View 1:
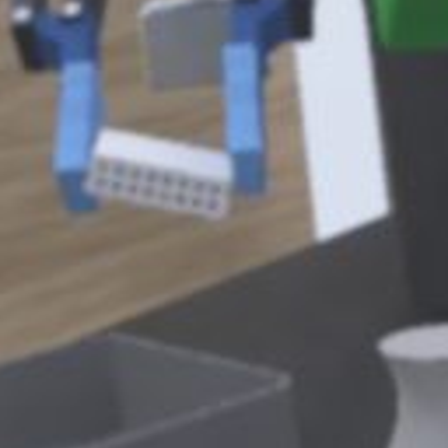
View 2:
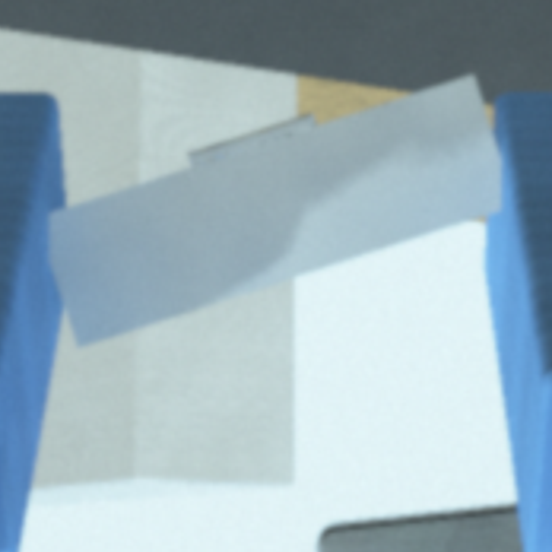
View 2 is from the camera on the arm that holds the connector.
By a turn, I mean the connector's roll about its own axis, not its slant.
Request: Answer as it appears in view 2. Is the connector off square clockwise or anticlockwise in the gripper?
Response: anticlockwise
